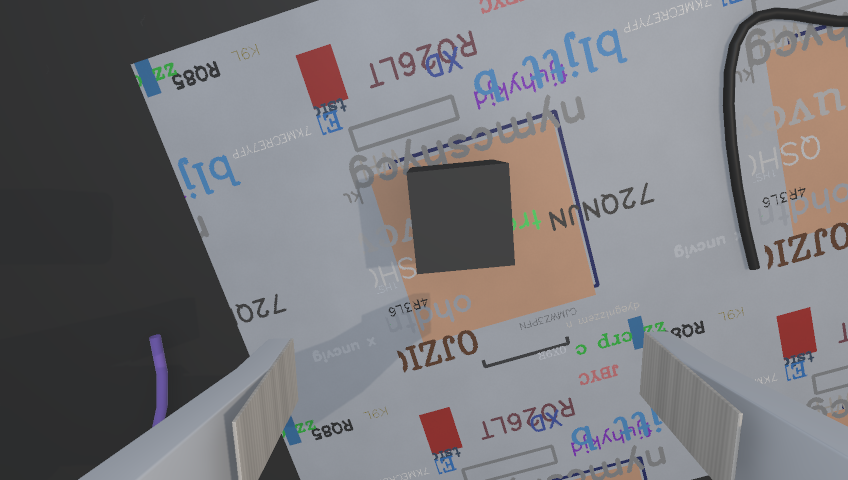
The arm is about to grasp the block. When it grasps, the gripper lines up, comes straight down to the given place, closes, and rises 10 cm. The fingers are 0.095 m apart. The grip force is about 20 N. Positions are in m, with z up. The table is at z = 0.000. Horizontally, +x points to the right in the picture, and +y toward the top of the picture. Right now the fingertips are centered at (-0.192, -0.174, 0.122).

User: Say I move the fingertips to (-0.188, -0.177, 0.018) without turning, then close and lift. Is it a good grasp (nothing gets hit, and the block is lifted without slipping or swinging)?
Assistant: No
